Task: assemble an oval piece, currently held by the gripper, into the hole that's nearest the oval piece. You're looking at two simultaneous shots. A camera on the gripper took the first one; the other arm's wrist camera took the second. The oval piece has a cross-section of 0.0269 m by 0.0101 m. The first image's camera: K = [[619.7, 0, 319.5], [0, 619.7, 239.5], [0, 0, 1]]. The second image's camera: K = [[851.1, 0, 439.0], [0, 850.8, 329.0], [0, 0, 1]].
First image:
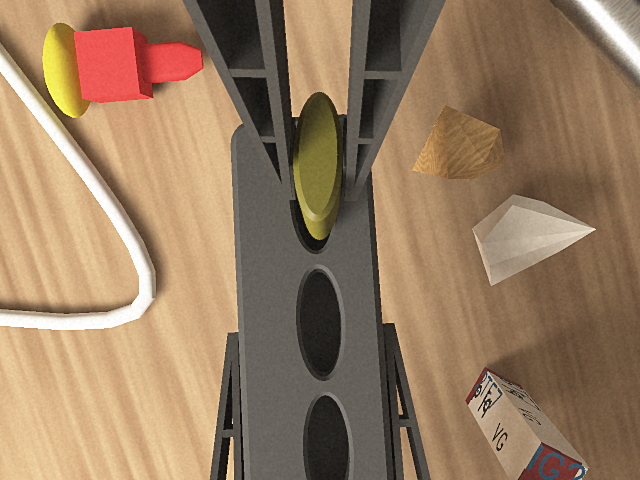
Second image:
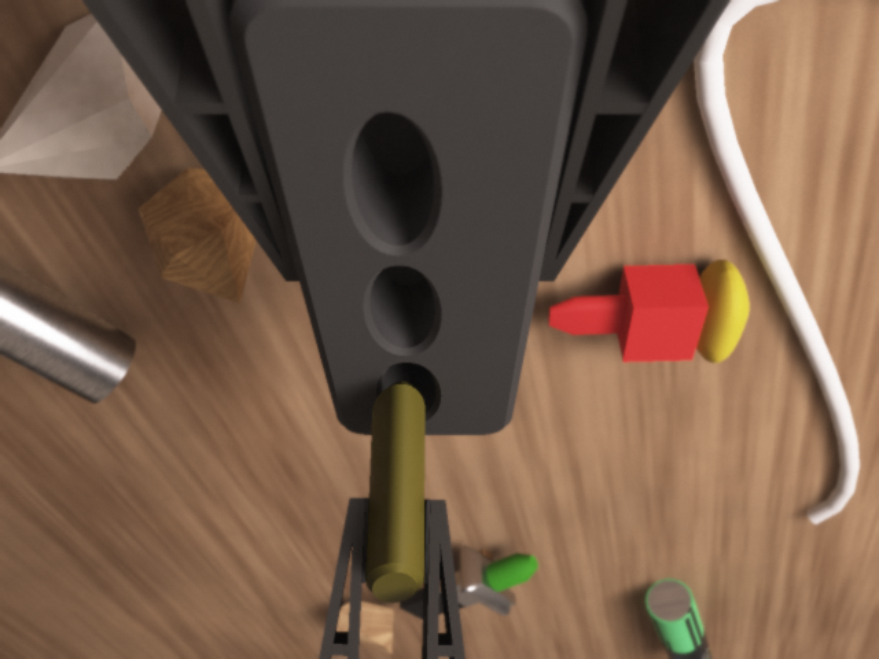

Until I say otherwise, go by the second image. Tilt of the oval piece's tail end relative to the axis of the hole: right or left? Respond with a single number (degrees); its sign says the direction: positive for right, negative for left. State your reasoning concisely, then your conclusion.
Leading end at (398, 408)
30 mm back along its center line: (395, 564)
If it were straight, that would be at (394, 565)
The difference has a component of 0.2 px right
At about 5.67 px/mm, that's 0.2 / 5.67 = 0.0 mm
Its tail end leans asin(0.0 / 30) = 0° that way
=> 0
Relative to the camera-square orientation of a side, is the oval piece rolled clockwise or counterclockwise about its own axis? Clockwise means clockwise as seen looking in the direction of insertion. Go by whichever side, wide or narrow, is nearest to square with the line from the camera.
Clockwise
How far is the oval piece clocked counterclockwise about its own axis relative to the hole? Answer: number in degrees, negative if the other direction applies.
-5
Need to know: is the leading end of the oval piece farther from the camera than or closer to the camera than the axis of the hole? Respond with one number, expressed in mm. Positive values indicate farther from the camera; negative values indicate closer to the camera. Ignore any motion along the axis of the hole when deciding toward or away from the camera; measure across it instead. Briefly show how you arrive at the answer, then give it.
Leading end at (398, 408), hole at (409, 395)
Gap along the axis ≈ 1.7 mm
Pushed straight in, it lands at (398, 400)
Its miss has a component of 4.6 px farther from the camera
Scale that way ≈ 2.09 px/mm
Offset = 4.6 / 2.09 = 2.2 mm
=> +2.2
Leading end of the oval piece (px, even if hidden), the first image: (320, 188)
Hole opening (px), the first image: (313, 198)
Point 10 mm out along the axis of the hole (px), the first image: (312, 190)
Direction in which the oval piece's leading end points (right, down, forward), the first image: [0.02, 0.11, 0.99]
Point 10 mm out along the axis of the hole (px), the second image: (408, 444)
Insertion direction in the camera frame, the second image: [0.00, -0.88, 0.48]
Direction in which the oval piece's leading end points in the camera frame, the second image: [0.00, -0.87, 0.49]
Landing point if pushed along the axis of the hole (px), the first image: (320, 189)
